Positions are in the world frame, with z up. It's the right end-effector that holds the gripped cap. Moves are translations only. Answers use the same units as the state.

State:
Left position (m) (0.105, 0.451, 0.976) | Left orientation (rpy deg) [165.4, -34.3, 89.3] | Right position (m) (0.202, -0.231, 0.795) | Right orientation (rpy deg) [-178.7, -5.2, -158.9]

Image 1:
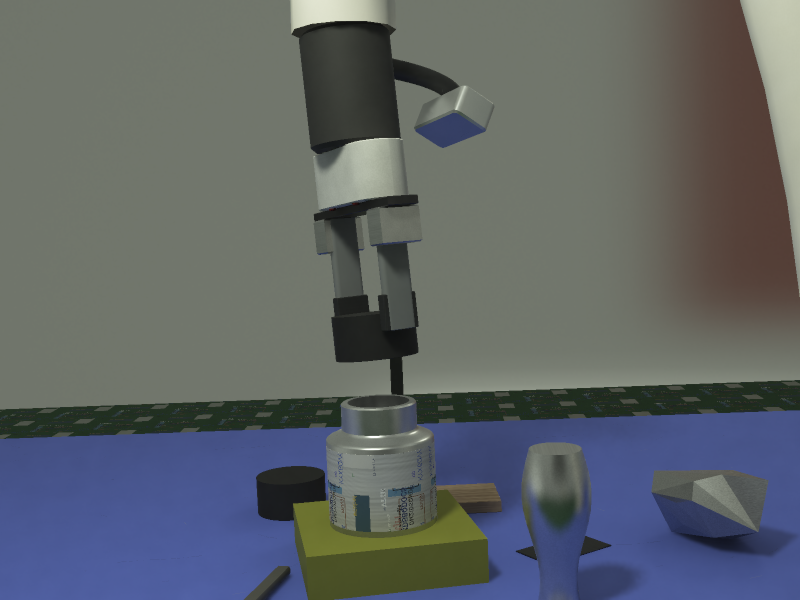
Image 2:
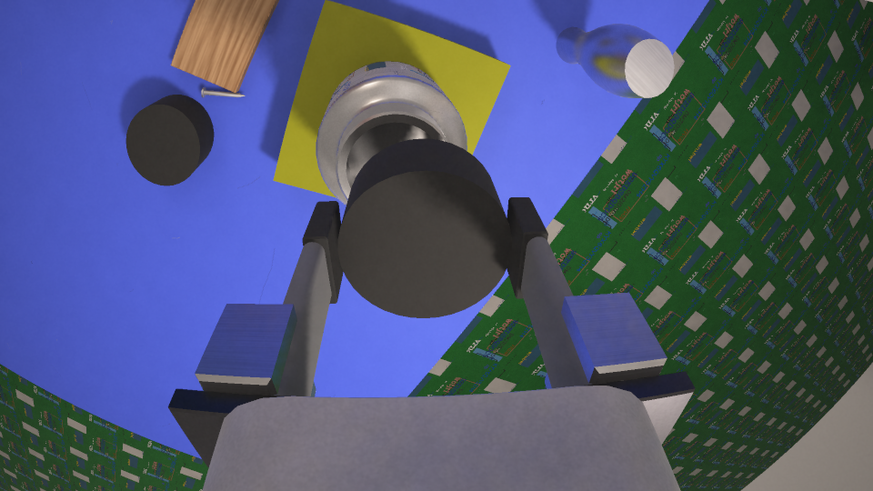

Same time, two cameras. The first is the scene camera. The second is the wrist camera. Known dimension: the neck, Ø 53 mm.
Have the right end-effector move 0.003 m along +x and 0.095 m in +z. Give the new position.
(0.205, -0.231, 0.890)
